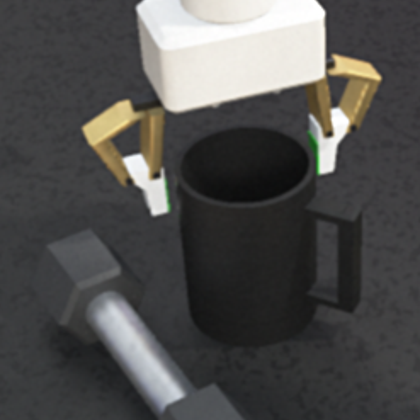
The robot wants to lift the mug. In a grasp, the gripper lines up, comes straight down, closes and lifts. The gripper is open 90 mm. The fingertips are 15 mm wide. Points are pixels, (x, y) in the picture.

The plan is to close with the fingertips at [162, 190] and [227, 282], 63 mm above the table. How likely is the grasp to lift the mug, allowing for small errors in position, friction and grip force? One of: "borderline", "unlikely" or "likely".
unlikely
